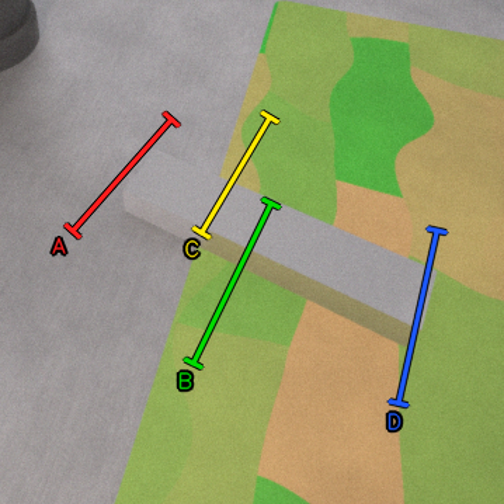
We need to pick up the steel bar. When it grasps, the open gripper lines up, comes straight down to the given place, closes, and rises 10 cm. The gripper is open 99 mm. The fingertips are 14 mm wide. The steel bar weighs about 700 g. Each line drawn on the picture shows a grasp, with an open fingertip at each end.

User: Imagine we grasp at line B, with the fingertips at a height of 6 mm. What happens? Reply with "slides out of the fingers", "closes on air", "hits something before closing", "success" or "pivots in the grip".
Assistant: success
